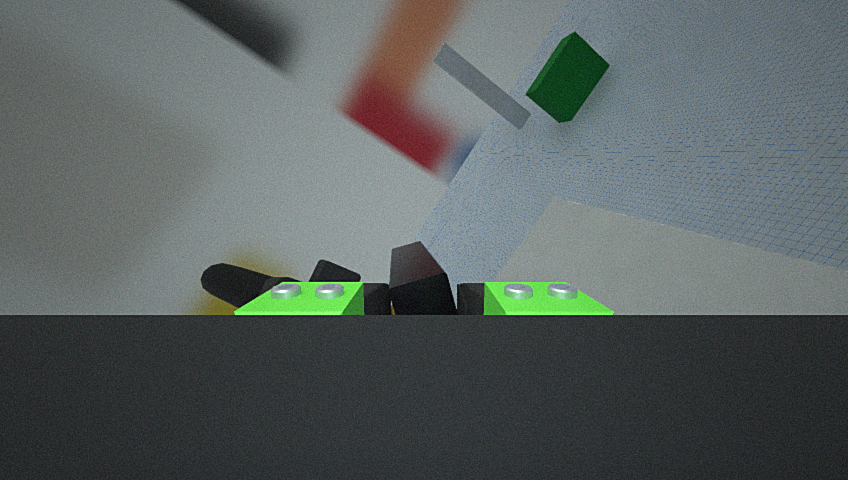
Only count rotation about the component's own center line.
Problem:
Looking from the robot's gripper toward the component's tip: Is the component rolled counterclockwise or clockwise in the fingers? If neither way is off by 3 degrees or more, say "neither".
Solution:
Counterclockwise
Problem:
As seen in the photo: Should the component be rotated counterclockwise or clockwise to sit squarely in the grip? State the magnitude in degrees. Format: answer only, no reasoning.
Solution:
15 degrees clockwise
